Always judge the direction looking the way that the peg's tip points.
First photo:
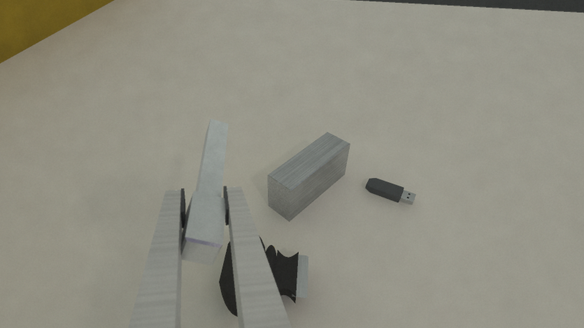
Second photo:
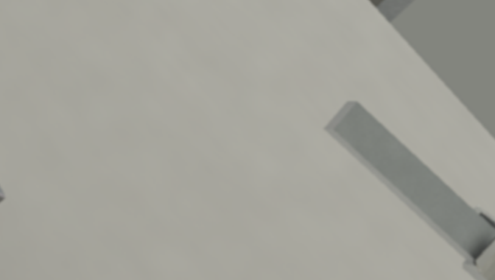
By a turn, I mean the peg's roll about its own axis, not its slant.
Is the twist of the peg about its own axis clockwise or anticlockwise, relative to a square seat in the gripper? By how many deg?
16 degrees clockwise
